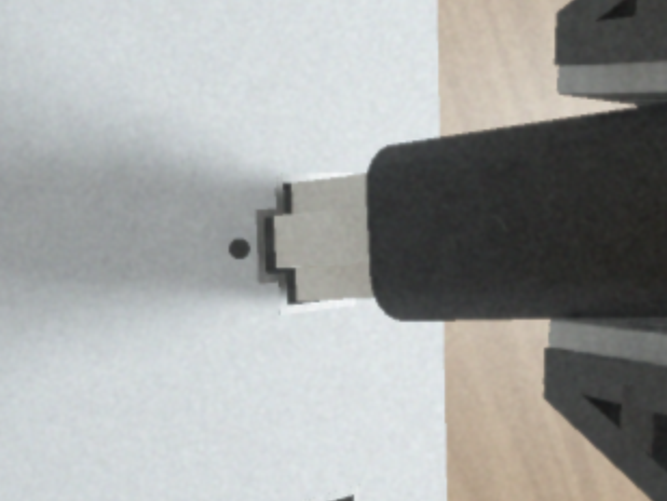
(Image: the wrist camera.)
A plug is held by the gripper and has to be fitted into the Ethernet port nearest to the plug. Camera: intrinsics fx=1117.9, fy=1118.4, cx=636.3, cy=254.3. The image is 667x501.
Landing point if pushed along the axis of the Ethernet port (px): (314, 241)
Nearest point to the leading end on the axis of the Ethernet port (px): (322, 242)
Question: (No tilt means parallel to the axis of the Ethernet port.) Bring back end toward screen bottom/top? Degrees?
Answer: Toward screen bottom, 7°
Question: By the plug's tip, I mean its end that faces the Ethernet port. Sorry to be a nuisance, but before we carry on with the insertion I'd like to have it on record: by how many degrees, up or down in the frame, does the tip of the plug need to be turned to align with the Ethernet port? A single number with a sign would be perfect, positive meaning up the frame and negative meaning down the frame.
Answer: +7°
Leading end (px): (320, 241)
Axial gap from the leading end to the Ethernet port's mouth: 0.0010 m
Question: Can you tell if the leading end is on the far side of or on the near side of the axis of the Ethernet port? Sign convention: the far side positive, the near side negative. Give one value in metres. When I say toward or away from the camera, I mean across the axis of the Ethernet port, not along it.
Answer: -0.0003
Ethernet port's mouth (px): (316, 242)
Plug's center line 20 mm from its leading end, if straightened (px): (450, 255)
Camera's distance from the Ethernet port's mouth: 11.8 cm
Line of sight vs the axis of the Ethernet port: 34°
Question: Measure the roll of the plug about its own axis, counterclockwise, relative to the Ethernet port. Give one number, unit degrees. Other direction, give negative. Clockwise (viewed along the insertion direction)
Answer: -4
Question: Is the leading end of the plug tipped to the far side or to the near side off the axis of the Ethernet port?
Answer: Near side
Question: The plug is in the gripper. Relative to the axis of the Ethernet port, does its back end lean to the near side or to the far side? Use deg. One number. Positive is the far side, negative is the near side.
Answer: 4
